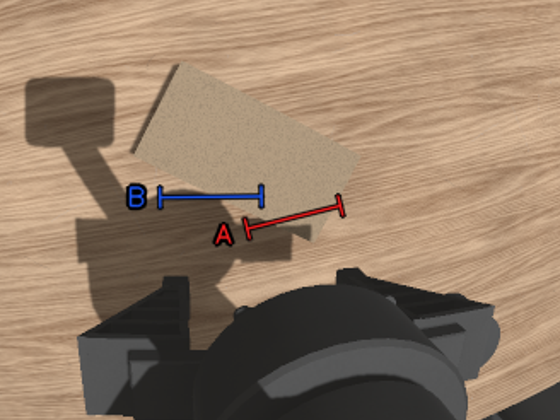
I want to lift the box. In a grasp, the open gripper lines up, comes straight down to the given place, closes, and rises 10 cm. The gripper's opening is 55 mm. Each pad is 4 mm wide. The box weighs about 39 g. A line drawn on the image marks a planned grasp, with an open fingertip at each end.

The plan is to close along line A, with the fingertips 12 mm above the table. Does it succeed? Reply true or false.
false
